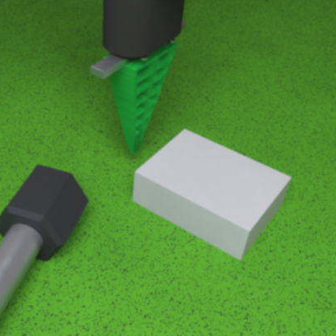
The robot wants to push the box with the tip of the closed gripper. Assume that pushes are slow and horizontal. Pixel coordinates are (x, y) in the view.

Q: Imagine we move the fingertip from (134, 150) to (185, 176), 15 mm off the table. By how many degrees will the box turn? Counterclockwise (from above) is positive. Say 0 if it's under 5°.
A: 0
